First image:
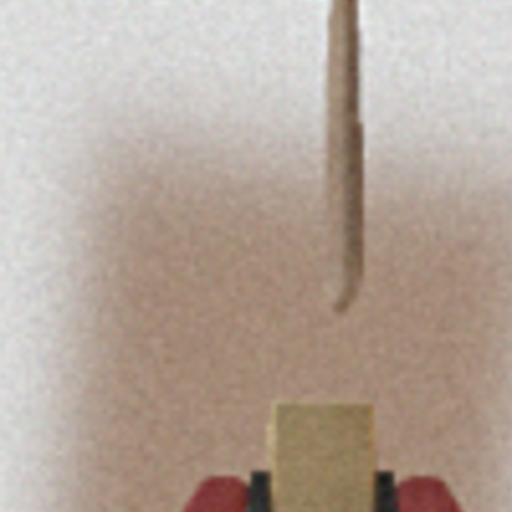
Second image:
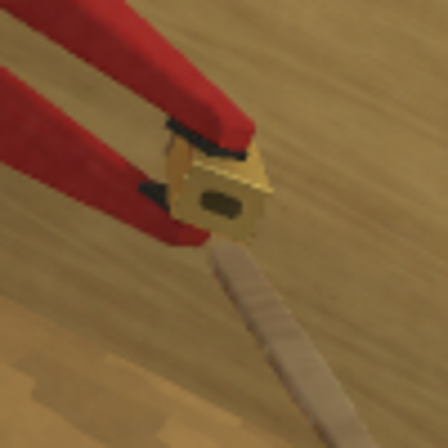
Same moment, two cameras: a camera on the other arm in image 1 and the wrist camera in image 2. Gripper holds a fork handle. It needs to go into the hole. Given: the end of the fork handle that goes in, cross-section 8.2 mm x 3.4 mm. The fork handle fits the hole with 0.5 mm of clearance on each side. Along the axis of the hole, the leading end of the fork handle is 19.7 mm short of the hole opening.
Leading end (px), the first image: [344, 301]
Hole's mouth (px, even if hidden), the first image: [322, 434]
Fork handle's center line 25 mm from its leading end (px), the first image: [343, 178]
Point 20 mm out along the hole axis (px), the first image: [322, 299]
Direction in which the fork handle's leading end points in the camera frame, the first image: [-0.01, 0.76, -0.65]
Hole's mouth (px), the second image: [220, 204]
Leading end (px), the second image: [222, 249]
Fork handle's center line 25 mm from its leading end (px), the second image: [261, 309]
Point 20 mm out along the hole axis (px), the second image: [227, 236]
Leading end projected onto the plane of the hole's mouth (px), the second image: [216, 216]
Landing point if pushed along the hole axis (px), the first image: [345, 434]
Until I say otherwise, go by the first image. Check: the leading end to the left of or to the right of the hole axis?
Right
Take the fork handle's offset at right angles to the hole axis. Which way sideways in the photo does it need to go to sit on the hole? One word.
left
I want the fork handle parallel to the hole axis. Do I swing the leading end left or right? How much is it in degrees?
0 deg
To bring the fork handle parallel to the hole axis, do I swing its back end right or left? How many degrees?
0 deg
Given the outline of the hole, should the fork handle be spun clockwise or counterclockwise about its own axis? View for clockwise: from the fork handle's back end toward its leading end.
Clockwise
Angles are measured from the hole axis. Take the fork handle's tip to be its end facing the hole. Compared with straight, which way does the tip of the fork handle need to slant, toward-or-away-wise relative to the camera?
Away from the camera
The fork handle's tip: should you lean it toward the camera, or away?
away
